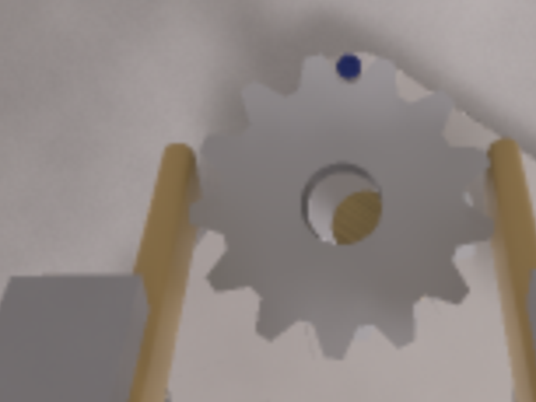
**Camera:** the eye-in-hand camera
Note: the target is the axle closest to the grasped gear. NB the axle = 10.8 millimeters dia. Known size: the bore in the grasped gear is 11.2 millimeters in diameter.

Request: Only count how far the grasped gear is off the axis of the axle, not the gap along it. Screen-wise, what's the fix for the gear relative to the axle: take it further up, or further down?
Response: Take it further down on the screen.
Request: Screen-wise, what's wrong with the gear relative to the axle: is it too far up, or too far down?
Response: It's too far up on the screen.
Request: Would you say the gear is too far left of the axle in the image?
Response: Yes
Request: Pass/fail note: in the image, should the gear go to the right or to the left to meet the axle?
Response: To the right
